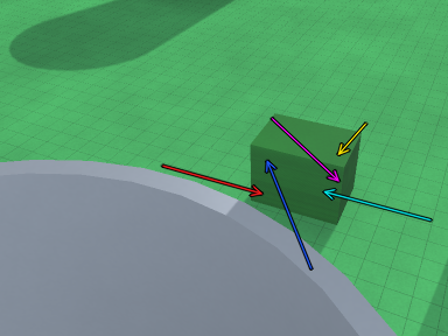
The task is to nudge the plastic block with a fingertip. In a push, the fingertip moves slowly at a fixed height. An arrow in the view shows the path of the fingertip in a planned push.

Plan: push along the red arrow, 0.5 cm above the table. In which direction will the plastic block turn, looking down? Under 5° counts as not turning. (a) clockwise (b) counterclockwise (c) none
b
